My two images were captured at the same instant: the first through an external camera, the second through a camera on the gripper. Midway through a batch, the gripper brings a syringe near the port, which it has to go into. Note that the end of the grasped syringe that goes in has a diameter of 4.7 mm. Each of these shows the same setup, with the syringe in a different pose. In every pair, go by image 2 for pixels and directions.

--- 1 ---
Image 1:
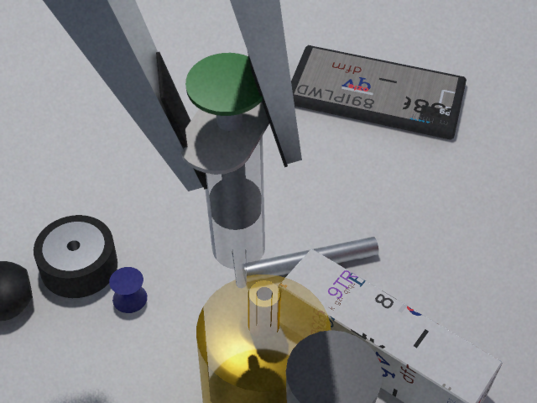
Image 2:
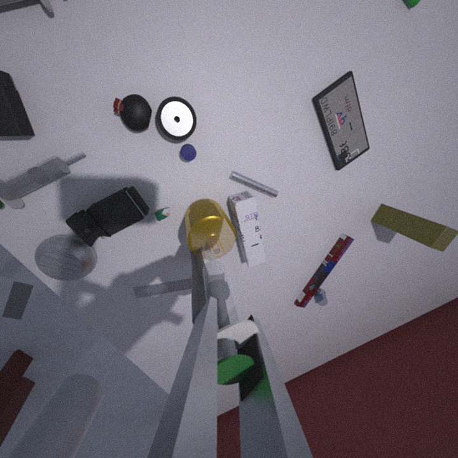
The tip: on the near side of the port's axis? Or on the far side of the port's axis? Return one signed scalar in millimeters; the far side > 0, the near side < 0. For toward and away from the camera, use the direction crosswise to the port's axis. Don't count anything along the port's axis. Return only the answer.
-6
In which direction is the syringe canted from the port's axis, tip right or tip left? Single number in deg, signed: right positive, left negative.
4

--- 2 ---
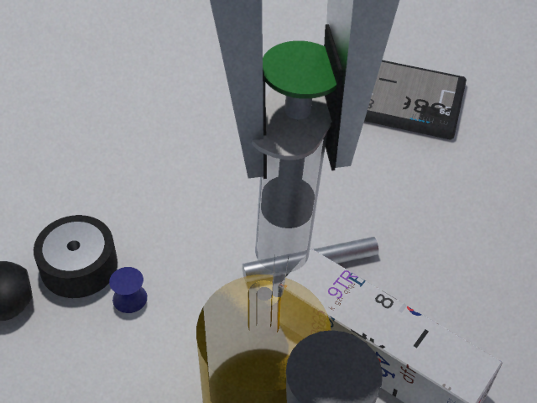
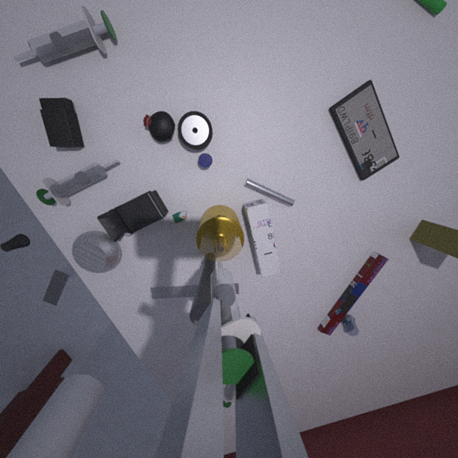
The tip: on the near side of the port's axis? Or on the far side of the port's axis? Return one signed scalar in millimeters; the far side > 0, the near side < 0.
8
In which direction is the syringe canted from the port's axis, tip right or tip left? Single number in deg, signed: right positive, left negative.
-3
